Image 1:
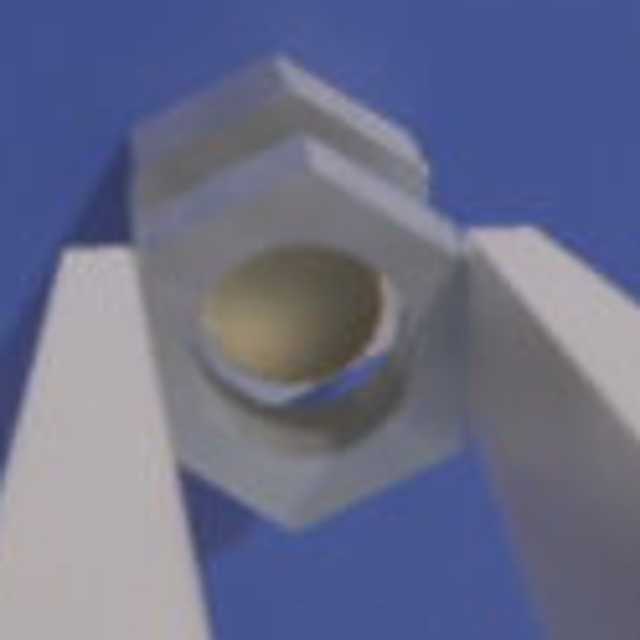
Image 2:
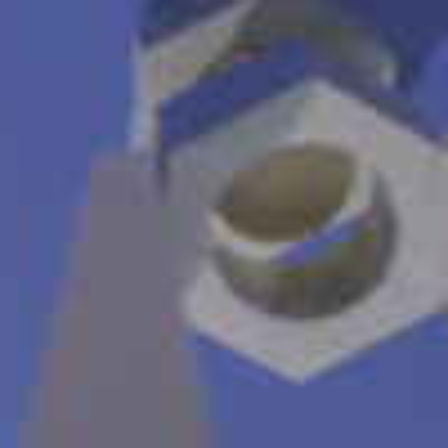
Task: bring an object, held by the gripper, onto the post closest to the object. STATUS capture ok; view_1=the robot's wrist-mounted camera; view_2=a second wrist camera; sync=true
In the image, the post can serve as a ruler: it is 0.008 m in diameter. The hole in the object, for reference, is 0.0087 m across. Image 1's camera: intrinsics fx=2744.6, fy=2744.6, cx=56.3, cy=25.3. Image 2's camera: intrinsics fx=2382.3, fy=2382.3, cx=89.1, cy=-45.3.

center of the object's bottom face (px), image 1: (294, 304)
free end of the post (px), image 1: (296, 301)
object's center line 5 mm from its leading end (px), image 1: (300, 338)
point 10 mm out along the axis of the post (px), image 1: (324, 384)
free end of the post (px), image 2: (277, 171)
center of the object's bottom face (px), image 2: (283, 177)
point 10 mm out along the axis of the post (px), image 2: (299, 243)
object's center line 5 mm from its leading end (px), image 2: (299, 217)
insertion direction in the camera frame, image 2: [-0.02, -0.23, 0.97]
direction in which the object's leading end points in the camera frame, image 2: [-0.07, -0.28, 0.96]
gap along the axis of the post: 1 mm
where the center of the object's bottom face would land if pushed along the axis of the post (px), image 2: (281, 173)
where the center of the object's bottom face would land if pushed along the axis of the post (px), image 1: (292, 299)

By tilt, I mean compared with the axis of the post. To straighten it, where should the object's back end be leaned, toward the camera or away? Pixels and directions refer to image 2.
It should be leaned toward the camera.
